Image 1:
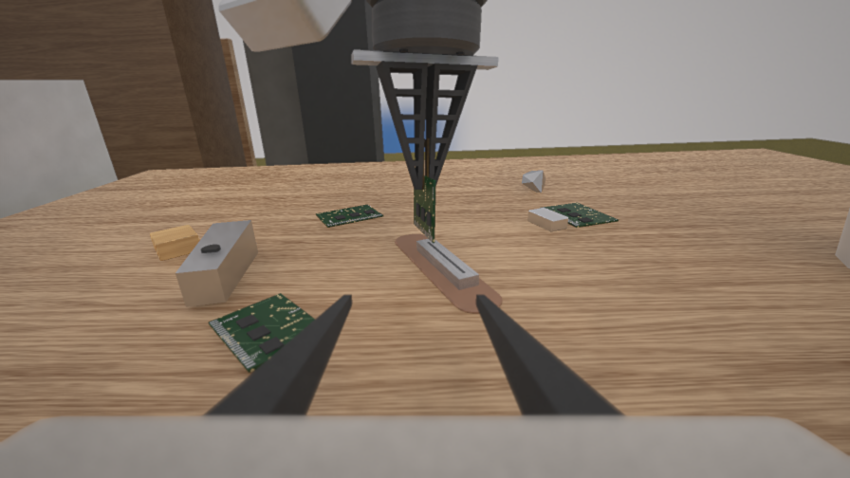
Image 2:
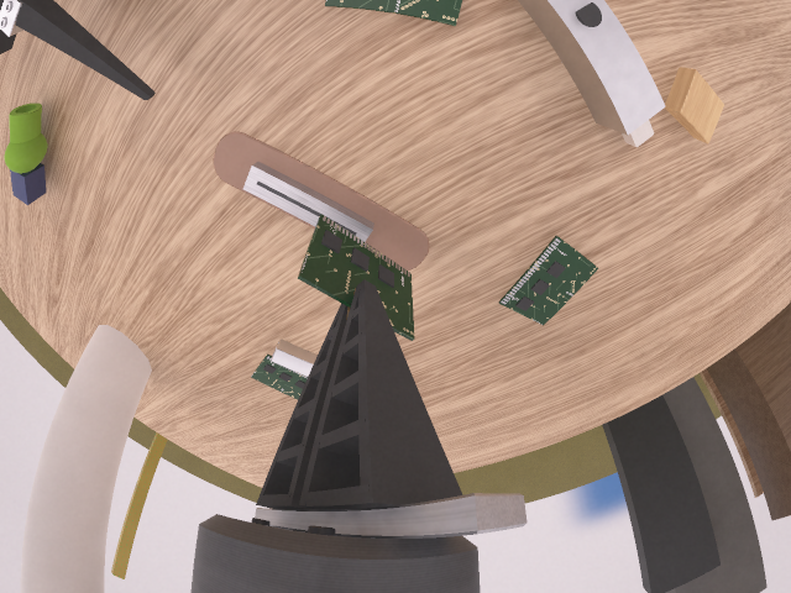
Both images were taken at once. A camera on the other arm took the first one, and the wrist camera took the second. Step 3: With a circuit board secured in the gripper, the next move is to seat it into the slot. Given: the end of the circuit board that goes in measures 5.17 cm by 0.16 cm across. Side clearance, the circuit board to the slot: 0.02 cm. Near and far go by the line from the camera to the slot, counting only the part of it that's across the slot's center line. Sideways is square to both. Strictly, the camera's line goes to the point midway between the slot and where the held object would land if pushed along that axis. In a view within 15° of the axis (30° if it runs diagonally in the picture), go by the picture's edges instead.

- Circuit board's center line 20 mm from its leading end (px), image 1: (423, 204)
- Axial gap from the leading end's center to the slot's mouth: 4.6 mm
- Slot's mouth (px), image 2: (306, 208)
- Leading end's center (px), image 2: (368, 245)
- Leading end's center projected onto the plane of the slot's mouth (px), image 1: (423, 238)
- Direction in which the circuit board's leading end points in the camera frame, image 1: [0.00, 0.96, 0.29]

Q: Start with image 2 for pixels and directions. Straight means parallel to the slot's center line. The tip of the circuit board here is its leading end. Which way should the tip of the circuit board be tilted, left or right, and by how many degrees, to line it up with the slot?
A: Right, 4 degrees

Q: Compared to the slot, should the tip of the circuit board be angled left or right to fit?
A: Right.
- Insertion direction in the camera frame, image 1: [0.04, 0.92, 0.39]
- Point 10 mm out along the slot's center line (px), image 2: (299, 217)
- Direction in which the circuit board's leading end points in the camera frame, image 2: [0.00, -0.71, 0.70]
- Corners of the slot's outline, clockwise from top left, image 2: (258, 181), (356, 232), (354, 235), (256, 184)

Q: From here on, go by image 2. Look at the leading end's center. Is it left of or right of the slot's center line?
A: Right
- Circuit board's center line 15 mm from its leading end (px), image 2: (365, 267)

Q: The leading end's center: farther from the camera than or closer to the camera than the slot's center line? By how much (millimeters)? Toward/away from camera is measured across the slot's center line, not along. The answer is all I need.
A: 3.7 mm farther

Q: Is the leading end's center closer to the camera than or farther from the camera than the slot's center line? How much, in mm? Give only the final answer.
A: 3.7 mm farther
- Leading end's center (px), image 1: (423, 232)
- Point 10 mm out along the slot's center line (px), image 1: (444, 241)
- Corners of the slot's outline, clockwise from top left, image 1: (426, 242), (429, 241), (465, 272), (462, 273)
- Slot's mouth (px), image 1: (444, 256)
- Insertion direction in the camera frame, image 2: [0.02, -0.63, 0.77]
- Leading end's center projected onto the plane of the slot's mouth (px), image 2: (369, 240)

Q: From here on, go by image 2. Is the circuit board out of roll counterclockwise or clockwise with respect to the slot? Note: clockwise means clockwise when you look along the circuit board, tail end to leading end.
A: Clockwise

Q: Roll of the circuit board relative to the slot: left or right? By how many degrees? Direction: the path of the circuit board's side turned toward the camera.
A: 8° right

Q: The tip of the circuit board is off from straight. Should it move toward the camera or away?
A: away

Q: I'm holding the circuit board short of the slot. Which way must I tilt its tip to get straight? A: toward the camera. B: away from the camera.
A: B
